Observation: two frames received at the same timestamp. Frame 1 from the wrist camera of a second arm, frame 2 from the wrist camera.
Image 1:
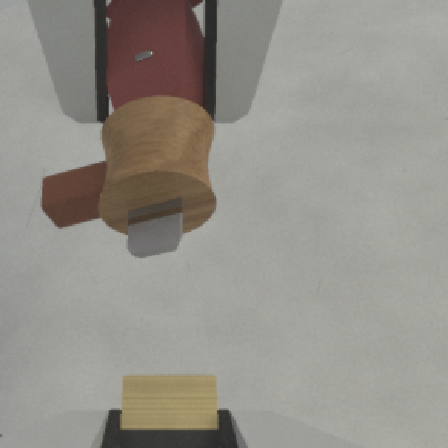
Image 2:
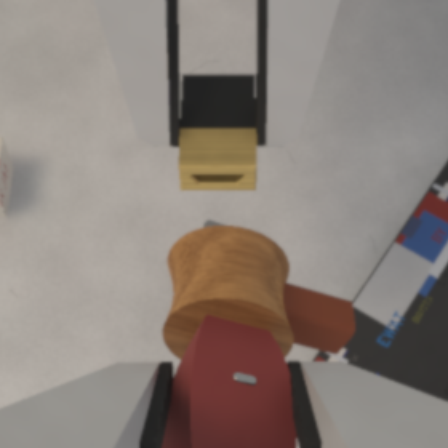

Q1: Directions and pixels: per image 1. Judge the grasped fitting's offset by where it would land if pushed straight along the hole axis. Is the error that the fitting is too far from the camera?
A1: No
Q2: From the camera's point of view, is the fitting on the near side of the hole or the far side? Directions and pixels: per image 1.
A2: The near side.
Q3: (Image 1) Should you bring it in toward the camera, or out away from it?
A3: Out away from it
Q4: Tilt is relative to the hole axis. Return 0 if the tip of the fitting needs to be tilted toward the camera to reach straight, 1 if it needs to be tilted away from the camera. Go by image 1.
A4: 0
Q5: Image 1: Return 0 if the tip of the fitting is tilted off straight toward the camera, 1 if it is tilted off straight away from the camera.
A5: 1
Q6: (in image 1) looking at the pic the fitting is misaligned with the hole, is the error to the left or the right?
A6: to the left
